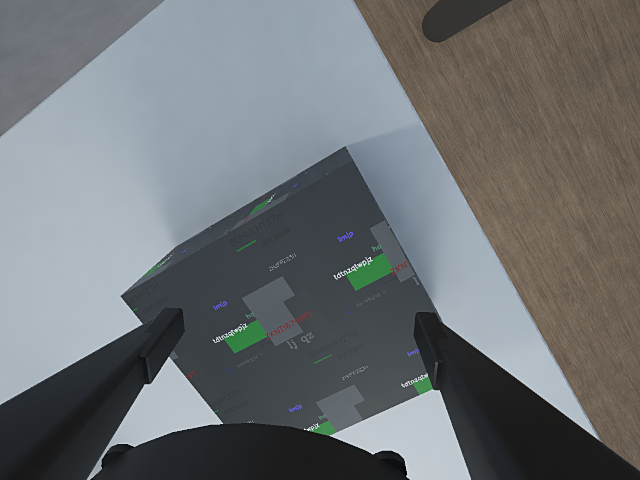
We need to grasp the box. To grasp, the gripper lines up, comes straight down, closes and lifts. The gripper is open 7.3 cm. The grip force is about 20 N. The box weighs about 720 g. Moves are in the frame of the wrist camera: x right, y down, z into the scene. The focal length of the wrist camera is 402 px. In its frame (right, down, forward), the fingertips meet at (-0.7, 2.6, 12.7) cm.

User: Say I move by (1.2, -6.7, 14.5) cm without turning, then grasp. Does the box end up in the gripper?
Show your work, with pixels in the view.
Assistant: Open fingertips: (274, 179) and (381, 180)
Their height above the table: 6.5 cm
Way in: clear.
The fingers overlap it by 3.5 cm from their tips.
They meet a corner or a slope.
That's too steep for friction to hold.
Answer: No.

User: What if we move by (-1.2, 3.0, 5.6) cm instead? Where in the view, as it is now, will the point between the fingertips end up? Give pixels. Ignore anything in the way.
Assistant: (279, 362)

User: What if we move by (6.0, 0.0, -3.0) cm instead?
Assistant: (540, 347)

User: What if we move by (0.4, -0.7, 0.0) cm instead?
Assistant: (311, 301)

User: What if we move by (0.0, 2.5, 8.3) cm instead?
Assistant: (306, 337)
